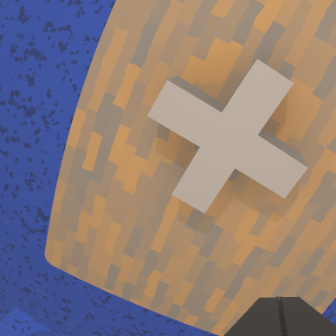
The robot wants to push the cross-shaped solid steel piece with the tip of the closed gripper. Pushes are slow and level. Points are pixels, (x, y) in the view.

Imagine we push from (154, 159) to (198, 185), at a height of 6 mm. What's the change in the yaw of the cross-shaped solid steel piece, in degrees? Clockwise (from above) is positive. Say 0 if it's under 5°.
-29
